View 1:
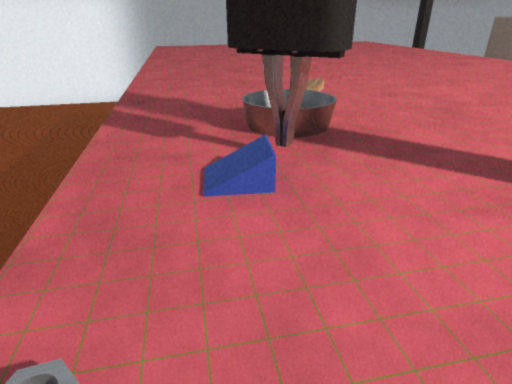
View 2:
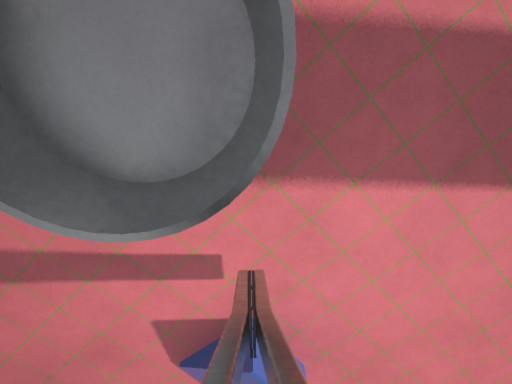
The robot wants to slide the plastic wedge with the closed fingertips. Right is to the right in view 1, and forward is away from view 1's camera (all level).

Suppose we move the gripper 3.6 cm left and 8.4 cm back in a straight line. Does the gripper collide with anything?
Yes
